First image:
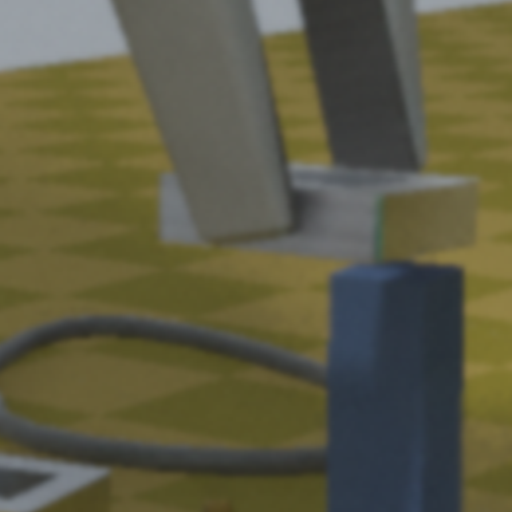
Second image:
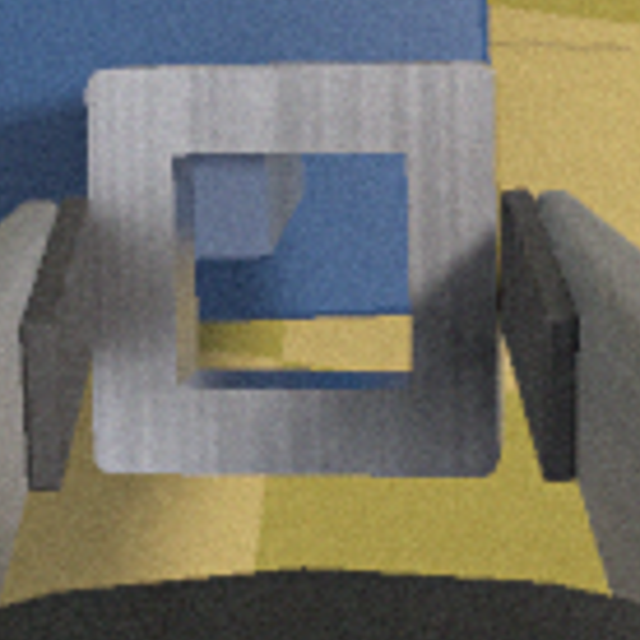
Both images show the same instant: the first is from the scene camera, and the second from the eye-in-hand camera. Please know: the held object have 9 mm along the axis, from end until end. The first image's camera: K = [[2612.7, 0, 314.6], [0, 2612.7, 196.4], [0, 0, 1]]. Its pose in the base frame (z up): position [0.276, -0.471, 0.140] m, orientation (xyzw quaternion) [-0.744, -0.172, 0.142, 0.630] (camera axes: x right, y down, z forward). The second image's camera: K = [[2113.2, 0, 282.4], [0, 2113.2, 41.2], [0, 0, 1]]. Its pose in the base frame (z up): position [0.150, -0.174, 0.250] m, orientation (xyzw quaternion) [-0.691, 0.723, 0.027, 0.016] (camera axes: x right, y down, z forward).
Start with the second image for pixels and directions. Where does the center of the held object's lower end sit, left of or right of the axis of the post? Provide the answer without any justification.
Right

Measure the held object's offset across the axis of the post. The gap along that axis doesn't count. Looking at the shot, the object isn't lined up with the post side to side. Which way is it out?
Right

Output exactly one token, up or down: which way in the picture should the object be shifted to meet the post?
up

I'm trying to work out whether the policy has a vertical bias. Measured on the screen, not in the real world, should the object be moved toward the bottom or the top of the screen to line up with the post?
Top

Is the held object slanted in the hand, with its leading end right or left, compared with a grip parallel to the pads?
Right

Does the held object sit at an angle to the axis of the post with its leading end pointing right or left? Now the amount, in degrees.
Right, 5°

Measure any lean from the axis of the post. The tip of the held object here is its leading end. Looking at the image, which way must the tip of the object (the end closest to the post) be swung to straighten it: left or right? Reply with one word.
left

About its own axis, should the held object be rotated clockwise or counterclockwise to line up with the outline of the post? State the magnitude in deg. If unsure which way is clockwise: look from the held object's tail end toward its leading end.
Counterclockwise, 1°

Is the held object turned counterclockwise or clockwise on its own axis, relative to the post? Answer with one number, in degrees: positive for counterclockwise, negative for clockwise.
-1

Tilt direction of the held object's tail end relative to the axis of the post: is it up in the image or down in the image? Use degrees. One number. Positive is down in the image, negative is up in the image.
0
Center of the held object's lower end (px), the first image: (319,243)
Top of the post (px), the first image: (397,269)
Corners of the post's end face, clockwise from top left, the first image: (328,274), (371,256), (465,265), (424,283)
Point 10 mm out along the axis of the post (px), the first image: (398,197)
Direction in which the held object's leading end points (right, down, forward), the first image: [-0.04, 0.99, 0.09]
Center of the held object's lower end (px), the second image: (305,257)
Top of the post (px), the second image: (183,176)
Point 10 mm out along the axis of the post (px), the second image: (170,186)
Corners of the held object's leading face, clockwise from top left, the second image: (111,66), (497,60), (504,454), (119,449)
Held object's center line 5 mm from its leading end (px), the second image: (297,265)
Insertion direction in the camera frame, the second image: [0.06, -0.02, 1.00]
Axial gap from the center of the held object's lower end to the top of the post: 4.7 mm
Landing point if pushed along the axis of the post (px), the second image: (308,251)
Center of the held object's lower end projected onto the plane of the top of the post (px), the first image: (319,278)
